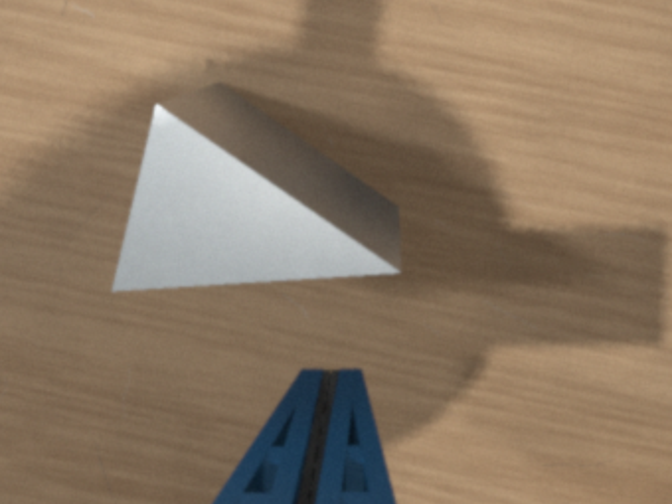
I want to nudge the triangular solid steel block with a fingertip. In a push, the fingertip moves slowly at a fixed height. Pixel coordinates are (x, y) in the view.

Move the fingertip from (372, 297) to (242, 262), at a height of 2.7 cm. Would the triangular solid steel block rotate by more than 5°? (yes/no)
no
